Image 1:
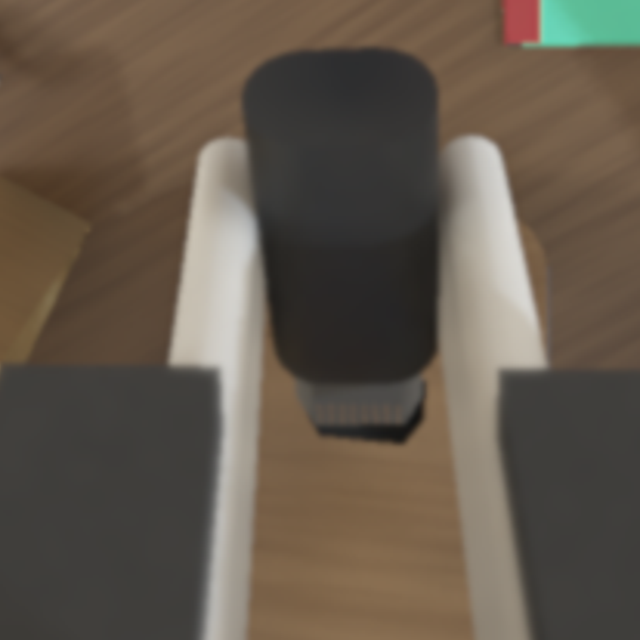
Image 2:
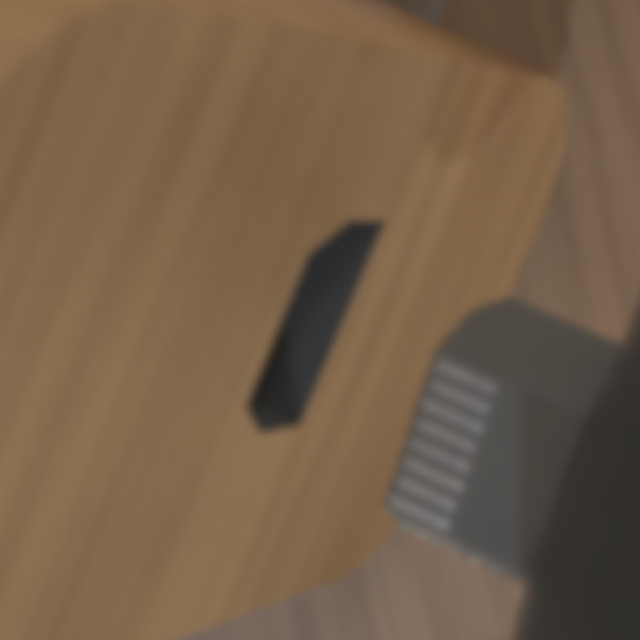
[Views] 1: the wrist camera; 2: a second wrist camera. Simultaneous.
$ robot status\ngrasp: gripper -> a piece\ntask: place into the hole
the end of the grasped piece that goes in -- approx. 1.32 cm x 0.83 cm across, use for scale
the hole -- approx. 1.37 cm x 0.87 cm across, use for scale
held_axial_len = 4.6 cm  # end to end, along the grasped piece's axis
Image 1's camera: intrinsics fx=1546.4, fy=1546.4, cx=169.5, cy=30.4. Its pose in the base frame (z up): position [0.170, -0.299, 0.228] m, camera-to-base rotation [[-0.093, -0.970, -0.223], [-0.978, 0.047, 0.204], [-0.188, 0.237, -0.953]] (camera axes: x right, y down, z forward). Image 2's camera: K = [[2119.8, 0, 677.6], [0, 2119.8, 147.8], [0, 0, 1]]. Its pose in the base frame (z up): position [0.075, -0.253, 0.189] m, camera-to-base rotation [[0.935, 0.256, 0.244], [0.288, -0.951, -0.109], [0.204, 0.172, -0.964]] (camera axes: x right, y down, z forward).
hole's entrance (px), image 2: [310, 327]
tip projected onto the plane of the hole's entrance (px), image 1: [358, 447]
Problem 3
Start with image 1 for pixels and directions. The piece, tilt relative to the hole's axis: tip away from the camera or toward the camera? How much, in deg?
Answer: 0°
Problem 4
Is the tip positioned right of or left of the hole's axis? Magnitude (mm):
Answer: left, 1 mm
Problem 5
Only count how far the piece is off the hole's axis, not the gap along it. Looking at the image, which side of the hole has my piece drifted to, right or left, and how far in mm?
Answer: Left, 1 mm
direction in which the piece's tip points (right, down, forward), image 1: [0.12, 0.72, 0.69]
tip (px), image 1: [358, 391]
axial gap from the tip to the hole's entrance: 11 mm
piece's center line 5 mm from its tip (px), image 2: [519, 450]
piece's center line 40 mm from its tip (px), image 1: [342, 140]
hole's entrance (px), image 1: [364, 407]
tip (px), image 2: [440, 414]
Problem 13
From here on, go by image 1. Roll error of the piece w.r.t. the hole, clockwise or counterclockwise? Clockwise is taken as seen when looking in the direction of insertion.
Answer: counterclockwise
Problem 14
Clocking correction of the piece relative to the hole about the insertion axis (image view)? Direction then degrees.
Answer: CW 6 deg
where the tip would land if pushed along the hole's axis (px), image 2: [271, 327]
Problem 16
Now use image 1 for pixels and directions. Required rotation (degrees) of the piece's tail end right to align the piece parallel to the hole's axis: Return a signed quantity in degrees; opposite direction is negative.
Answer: 2
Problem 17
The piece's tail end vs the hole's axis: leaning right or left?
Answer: left
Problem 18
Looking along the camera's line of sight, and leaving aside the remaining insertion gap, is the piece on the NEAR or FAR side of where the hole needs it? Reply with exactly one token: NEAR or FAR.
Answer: NEAR
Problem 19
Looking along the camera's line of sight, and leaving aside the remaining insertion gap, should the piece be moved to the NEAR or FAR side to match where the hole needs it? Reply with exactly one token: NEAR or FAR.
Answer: FAR
